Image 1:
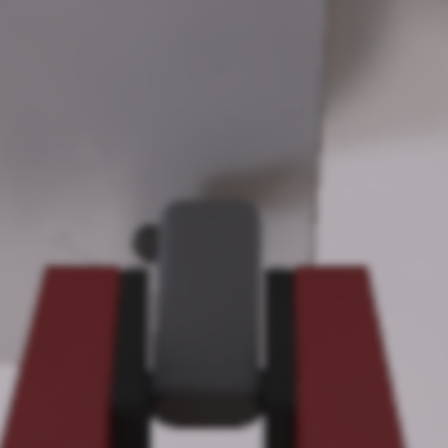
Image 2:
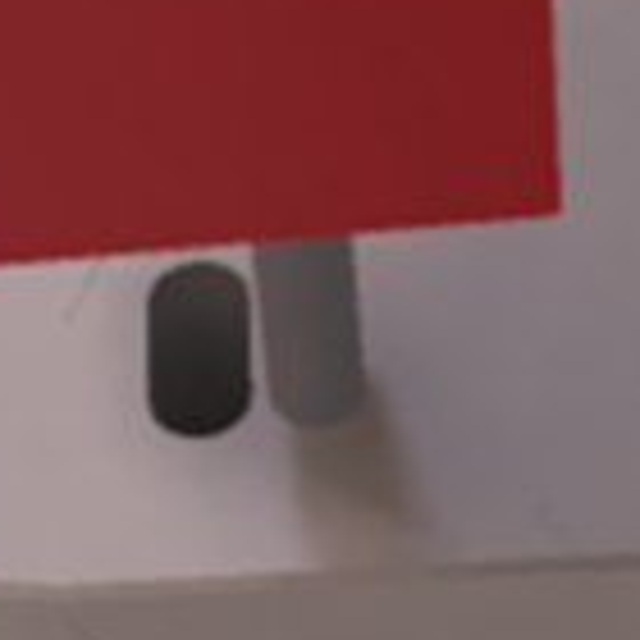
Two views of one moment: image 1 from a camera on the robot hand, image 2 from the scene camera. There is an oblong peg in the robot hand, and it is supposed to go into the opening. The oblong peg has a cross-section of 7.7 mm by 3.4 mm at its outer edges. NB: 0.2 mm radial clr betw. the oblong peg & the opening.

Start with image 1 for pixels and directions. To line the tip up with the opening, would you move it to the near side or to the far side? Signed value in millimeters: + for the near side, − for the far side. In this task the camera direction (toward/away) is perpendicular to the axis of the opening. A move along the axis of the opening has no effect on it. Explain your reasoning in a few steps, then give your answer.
Image 1: tip at (210, 216), opening at (182, 245)
Image 2: tip at (313, 345), opening at (199, 349)
Let g be the gap along the axis, d the offset away from image 1's camera, and s the offset to the right in image 1
s ≈ 2.0 mm
In image 1 it looks -2.3 mm out along the axis: 0.53 g + 0.85 d - 0.01 s = -2.3
In image 2 it looks 4.0 mm across the axis (right is positive): -0.99 d - 0.11 s = 4.0
Solving: g = 2.5 mm, d = -4.3 mm
Answer: -4.3
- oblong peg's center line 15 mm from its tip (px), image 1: (208, 329)
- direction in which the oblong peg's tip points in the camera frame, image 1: [0.00, -0.37, 0.93]
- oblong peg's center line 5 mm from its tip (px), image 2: (303, 256)
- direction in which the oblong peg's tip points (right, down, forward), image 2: [0.06, 0.54, 0.84]
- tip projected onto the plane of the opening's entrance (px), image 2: (318, 389)
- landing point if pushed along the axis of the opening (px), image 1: (211, 199)
